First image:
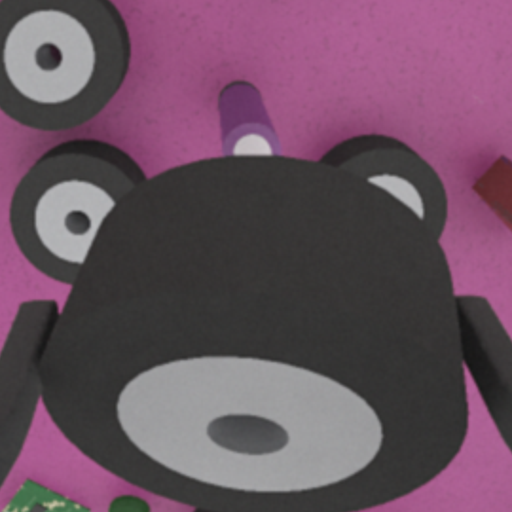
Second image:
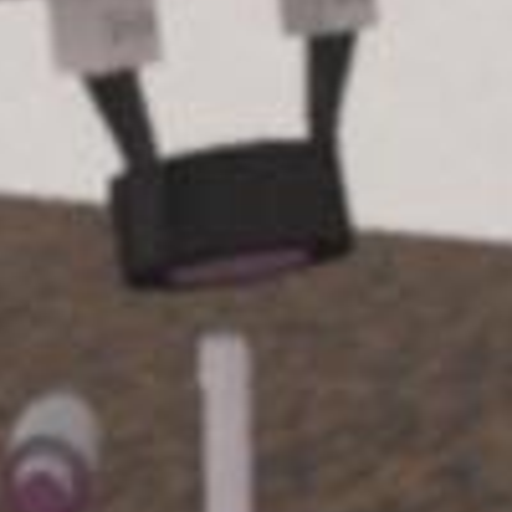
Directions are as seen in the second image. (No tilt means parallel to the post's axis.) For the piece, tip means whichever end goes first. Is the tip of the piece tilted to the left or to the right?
The tip is tilted to the right.
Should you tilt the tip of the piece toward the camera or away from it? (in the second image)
away
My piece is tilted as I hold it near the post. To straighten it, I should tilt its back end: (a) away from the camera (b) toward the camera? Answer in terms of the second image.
b
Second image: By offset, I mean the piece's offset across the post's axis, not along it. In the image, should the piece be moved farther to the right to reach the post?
No
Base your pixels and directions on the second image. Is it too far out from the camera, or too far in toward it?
Too far out from the camera, 1 mm.
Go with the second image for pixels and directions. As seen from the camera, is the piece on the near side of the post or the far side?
far
